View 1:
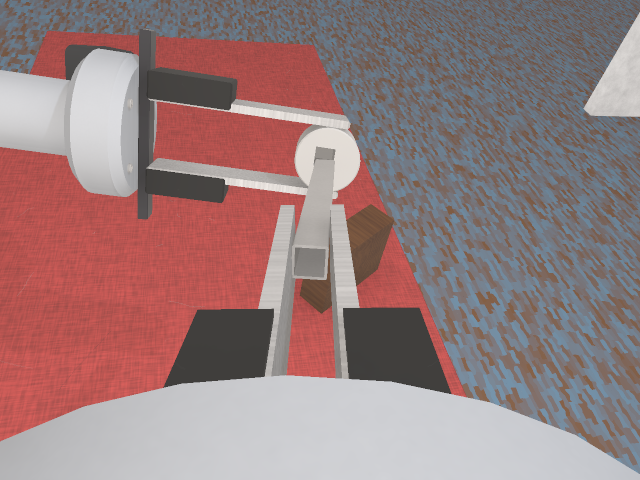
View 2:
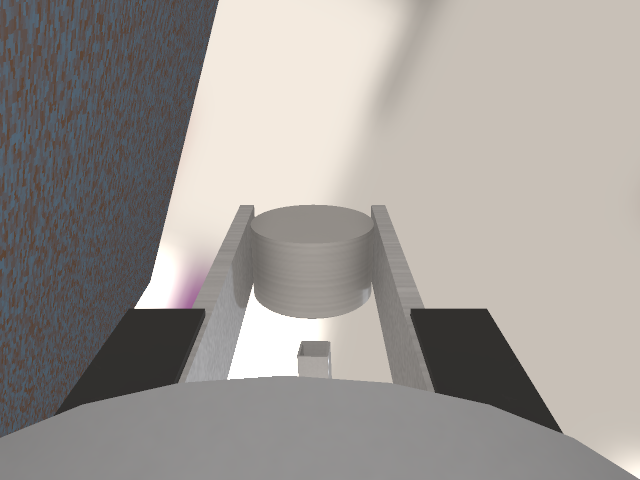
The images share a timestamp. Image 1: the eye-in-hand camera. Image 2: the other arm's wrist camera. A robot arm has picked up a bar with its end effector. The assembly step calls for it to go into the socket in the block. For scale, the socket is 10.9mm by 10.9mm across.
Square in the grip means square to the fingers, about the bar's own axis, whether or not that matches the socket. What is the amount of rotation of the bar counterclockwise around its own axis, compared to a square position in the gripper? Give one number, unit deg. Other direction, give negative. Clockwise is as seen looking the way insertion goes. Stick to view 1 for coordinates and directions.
-4
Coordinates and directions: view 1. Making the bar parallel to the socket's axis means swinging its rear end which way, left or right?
Right
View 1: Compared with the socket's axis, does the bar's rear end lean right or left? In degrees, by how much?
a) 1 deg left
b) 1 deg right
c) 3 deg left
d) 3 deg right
c
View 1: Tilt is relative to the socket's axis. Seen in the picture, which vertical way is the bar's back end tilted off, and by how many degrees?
Up, 3°
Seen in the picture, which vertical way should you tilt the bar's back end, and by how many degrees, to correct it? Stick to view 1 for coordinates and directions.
Down, 3°
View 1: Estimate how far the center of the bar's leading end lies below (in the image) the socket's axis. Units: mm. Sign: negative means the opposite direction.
1.5
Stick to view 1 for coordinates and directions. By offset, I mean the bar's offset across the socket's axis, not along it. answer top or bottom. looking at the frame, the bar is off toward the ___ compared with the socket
bottom
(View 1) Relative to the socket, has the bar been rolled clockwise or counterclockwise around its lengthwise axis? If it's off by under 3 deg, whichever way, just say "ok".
Counterclockwise
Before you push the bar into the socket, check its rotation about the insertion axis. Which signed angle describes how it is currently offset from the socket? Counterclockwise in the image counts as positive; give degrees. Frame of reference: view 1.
+6°
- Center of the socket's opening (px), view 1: (324, 157)
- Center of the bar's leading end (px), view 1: (324, 169)
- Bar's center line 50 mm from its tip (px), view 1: (320, 193)
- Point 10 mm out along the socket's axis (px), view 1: (324, 161)
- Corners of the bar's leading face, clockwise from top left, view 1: (315, 159), (335, 160), (333, 179), (314, 178)
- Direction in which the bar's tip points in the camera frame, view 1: [0.04, -0.34, 0.94]
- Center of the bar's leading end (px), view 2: (314, 348)
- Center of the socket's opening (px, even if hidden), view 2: (318, 293)
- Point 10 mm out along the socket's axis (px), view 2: (318, 322)
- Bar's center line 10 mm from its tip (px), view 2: (315, 375)
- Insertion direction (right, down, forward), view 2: [0.00, -0.94, -0.35]
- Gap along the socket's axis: 20.0 mm
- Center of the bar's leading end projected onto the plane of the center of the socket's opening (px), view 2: (313, 293)
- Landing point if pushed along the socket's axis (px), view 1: (324, 160)
